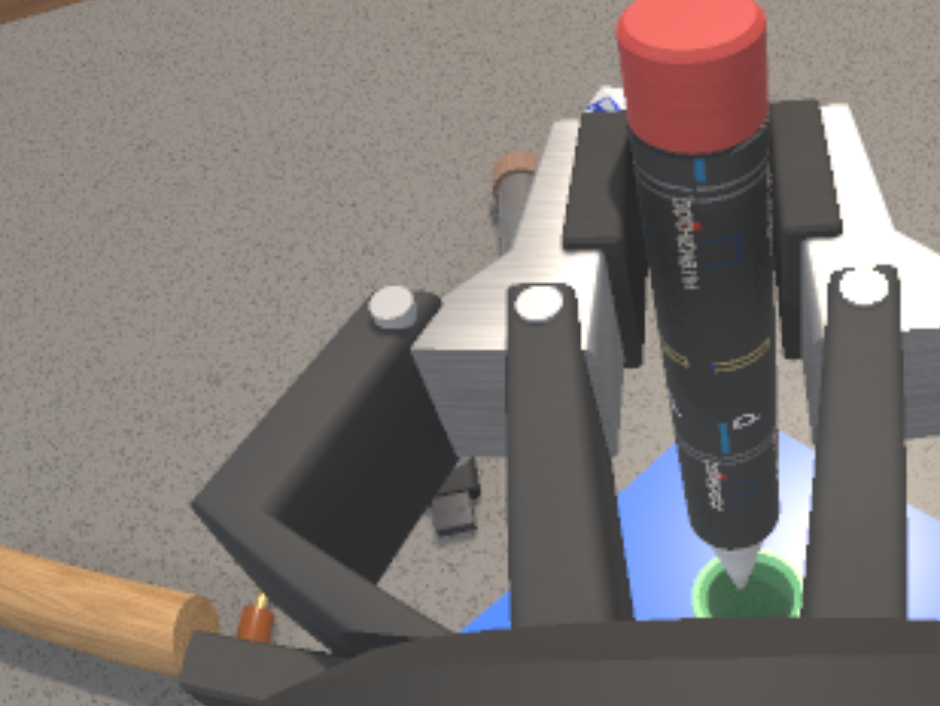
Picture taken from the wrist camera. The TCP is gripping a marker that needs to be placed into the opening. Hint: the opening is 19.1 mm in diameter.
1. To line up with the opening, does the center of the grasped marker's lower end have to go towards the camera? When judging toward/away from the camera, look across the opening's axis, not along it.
No
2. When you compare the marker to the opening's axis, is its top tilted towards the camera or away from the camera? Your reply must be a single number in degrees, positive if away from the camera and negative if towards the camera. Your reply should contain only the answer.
0
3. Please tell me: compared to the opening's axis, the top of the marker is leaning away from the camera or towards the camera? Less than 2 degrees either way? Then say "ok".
ok
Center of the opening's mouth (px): (750, 595)
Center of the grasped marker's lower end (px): (741, 585)
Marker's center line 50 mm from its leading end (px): (729, 462)
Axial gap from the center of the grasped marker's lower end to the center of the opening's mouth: 9.7 mm
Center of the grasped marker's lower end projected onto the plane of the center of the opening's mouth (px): (742, 604)
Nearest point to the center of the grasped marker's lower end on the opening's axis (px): (748, 577)
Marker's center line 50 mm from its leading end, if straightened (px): (729, 462)
